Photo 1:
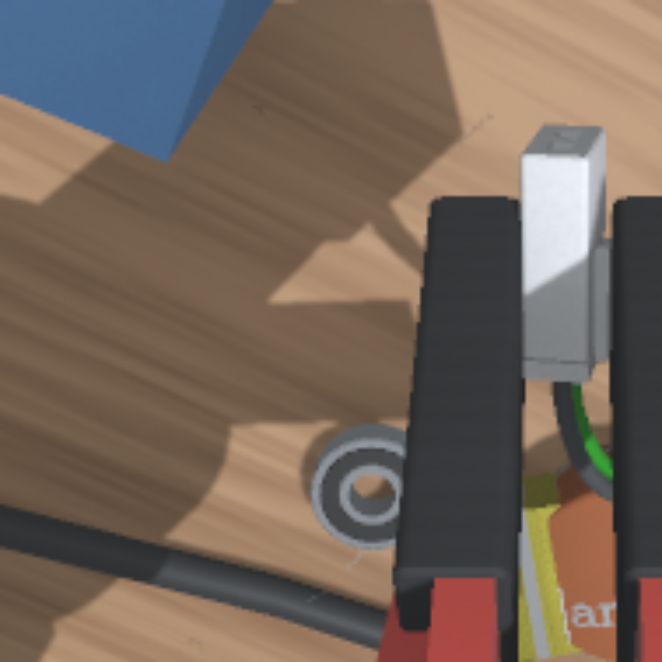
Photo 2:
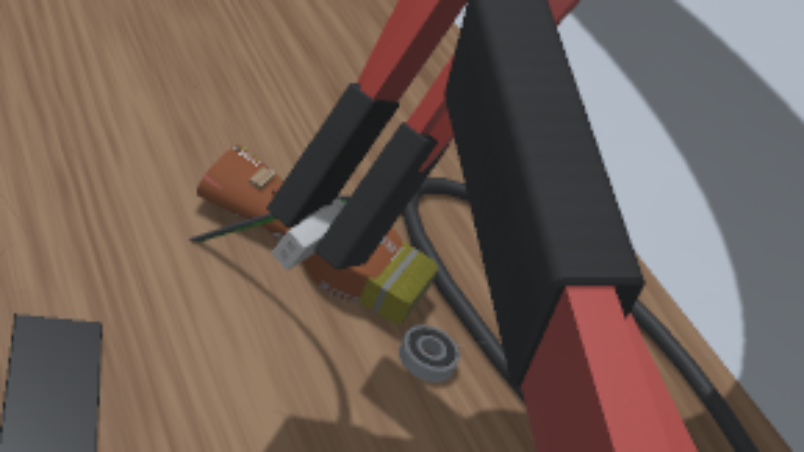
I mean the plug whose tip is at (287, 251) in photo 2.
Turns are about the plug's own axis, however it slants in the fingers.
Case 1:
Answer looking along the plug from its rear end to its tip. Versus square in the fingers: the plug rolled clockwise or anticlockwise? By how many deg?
10° anticlockwise

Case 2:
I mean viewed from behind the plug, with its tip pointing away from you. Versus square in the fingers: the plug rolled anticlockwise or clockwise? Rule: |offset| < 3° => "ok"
anticlockwise

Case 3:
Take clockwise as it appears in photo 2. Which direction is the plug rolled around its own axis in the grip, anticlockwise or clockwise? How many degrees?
10° clockwise

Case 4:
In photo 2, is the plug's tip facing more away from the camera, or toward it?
toward
